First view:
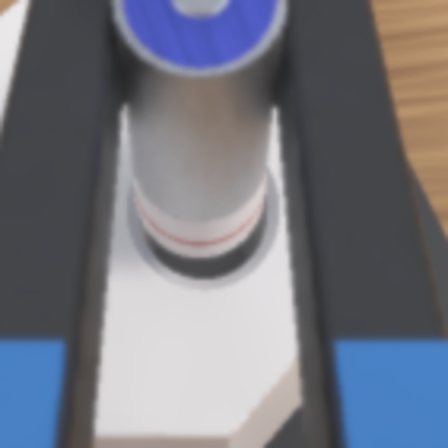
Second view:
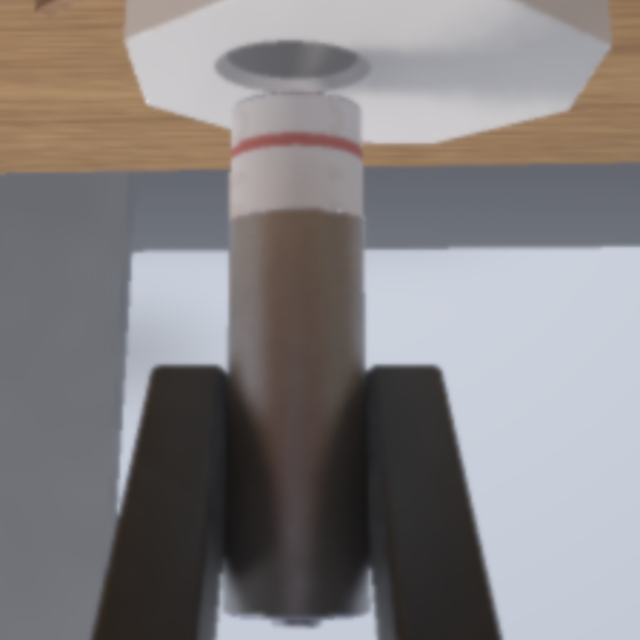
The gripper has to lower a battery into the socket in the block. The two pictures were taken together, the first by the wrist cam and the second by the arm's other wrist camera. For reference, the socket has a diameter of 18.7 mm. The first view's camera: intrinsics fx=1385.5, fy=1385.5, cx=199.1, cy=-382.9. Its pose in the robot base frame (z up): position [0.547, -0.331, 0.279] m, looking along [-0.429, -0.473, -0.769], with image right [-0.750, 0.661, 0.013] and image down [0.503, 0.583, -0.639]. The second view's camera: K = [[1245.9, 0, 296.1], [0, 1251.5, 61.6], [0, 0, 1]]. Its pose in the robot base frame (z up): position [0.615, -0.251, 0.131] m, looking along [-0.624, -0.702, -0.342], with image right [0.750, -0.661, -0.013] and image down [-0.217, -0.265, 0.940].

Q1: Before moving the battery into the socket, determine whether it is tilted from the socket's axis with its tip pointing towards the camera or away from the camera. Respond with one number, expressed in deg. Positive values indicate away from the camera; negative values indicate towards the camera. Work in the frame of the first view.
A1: 0
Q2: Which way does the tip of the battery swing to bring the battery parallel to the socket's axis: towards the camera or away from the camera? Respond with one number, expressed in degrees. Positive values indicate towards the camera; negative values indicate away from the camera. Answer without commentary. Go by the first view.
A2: 0
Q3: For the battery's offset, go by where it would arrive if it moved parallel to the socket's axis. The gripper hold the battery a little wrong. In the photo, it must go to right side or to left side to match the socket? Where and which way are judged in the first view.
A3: Right side
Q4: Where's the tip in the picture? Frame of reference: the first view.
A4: [199, 189]
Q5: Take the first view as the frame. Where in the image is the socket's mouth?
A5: [203, 207]
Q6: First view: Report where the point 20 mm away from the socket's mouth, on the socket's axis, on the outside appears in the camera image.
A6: [205, 160]
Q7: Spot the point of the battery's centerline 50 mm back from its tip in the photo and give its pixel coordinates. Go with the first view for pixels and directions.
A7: [199, 49]
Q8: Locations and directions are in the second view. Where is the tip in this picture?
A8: [296, 110]
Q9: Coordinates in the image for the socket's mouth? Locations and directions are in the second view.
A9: [292, 68]
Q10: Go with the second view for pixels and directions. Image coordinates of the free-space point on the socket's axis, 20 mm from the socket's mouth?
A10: [290, 206]
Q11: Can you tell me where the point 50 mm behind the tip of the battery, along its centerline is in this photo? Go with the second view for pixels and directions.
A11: [296, 485]
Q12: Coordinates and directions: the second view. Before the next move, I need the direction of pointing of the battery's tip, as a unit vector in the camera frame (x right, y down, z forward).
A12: [0.00, -0.94, 0.34]
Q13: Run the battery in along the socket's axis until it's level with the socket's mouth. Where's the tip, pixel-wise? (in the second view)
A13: [297, 70]
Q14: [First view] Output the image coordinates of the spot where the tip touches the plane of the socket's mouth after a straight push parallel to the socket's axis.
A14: [199, 203]
